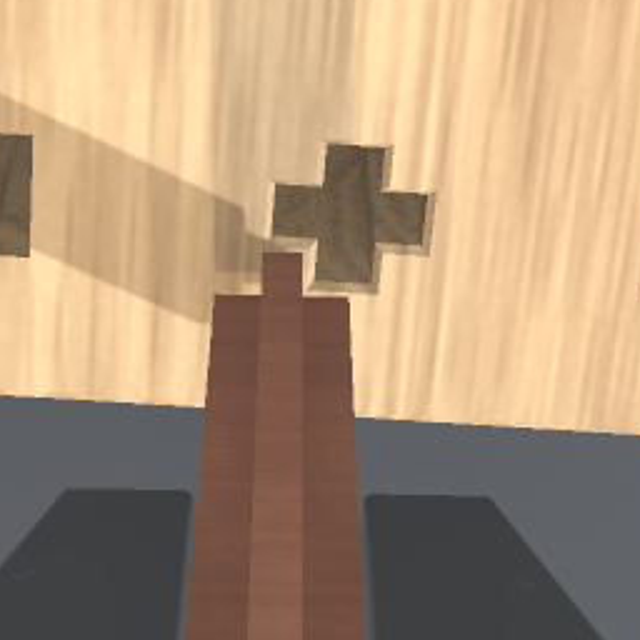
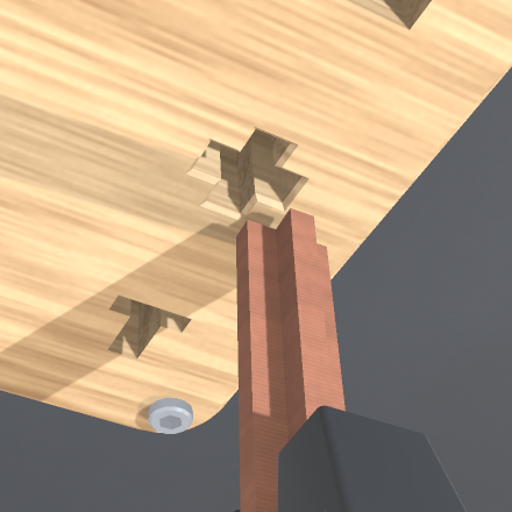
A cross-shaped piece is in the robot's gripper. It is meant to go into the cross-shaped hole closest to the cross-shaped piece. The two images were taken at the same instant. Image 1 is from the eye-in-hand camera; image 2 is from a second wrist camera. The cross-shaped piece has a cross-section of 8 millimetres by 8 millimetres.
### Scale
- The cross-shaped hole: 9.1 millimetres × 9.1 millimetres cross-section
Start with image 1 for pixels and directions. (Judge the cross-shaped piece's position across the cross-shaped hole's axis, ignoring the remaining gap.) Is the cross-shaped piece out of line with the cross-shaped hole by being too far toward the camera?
No

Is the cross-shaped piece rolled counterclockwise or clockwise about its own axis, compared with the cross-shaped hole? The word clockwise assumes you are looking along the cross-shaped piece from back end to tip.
Counterclockwise

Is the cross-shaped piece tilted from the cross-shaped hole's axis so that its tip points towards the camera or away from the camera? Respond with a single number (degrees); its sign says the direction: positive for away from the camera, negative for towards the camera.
2

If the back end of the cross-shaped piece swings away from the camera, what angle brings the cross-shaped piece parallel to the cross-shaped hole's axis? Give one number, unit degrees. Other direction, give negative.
2

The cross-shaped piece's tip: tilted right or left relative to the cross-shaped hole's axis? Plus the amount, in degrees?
1° right

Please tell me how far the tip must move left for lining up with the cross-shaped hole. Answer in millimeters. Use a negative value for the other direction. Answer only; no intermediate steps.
-4.3

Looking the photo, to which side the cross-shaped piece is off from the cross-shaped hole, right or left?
Left

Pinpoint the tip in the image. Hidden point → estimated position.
(281, 310)

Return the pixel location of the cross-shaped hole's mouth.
(349, 218)

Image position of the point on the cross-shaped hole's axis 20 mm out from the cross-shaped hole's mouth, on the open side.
(362, 388)

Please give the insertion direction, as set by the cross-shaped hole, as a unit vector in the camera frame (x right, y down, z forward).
[0.00, -0.42, 0.91]

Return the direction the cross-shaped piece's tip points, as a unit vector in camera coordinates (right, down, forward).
[0.01, -0.40, 0.92]

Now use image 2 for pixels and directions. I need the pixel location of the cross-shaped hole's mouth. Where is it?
(247, 176)

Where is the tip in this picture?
(281, 238)

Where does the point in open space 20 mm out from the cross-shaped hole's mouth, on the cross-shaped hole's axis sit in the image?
(261, 350)

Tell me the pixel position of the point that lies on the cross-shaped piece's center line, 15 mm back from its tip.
(289, 368)

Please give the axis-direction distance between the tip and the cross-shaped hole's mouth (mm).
2.0

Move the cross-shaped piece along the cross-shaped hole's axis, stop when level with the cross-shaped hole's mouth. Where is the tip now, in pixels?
(279, 223)

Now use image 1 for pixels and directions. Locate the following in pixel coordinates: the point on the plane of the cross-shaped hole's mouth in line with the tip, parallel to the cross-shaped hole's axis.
(281, 294)

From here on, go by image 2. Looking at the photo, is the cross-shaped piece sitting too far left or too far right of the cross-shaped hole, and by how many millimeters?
Too far right, 2.5 mm

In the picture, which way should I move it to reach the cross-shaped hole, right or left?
left
